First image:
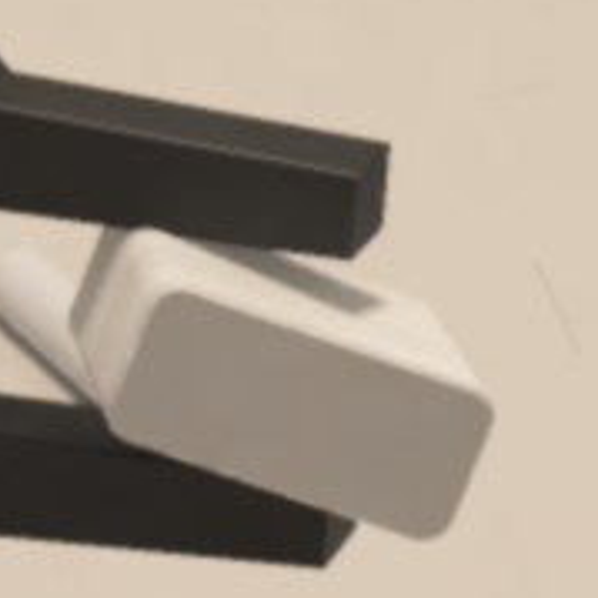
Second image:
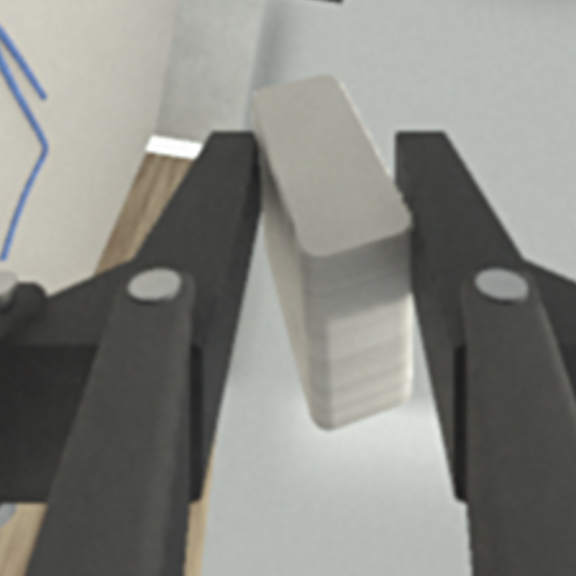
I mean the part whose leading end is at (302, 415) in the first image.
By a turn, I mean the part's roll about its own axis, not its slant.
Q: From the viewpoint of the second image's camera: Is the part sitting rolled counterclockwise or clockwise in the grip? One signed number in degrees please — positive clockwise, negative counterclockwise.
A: -18

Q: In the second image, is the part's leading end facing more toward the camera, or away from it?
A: away

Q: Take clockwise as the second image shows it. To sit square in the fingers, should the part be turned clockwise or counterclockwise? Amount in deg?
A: clockwise, 18 degrees

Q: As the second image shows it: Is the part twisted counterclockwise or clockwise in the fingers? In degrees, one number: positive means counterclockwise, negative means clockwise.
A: 18

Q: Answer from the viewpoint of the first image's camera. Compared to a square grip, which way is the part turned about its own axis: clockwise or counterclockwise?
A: clockwise
